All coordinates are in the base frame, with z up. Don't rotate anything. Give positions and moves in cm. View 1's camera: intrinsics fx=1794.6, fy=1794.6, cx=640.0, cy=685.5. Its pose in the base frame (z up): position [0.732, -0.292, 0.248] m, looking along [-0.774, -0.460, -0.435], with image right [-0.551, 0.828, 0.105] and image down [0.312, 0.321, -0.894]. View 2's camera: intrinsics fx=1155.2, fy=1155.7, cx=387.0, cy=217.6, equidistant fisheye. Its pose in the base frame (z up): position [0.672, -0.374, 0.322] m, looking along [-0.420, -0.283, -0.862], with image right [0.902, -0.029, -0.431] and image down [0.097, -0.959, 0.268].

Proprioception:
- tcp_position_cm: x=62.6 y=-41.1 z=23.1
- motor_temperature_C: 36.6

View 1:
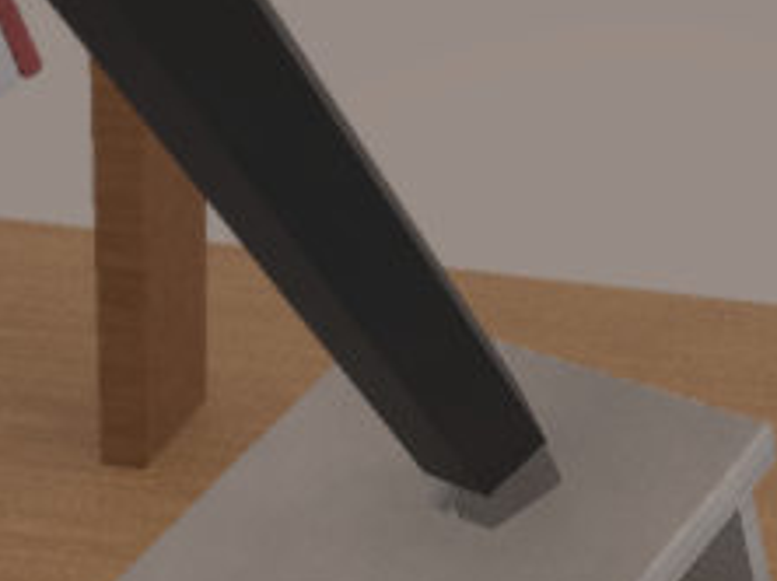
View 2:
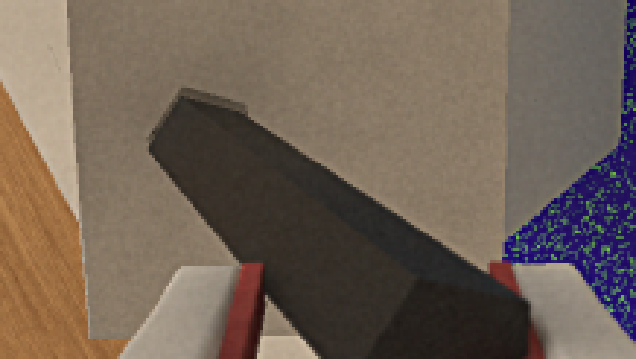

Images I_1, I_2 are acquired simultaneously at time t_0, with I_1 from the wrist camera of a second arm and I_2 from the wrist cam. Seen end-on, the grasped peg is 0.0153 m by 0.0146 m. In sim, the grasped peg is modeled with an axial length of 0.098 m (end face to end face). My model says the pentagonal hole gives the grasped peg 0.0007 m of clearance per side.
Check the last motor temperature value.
36.6 C

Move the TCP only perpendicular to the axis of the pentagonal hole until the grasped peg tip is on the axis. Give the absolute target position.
x=62.6 y=-41.2 z=23.1
